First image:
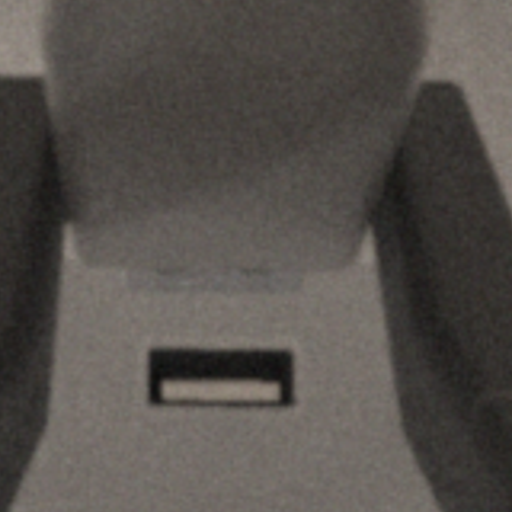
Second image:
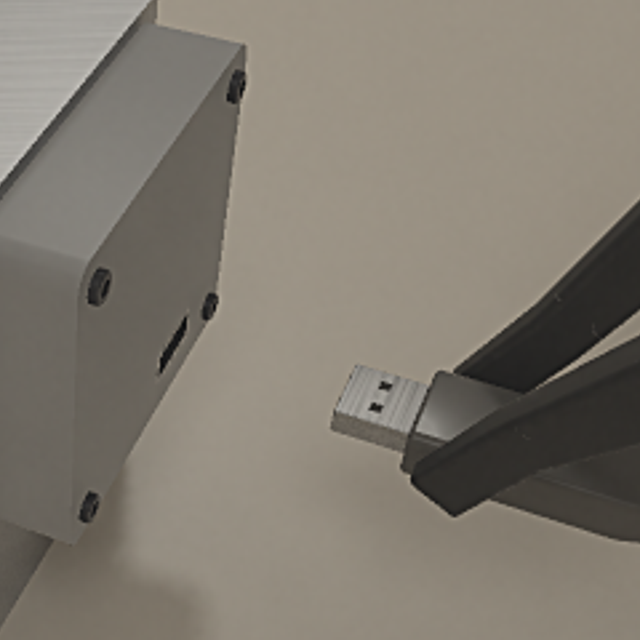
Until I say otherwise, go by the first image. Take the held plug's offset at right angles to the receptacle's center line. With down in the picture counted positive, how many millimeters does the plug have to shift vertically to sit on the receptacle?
1.4 mm
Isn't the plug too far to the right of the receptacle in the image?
No
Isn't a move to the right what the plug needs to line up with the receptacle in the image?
Yes
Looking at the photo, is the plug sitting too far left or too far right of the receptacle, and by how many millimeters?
Too far left, 1.5 mm
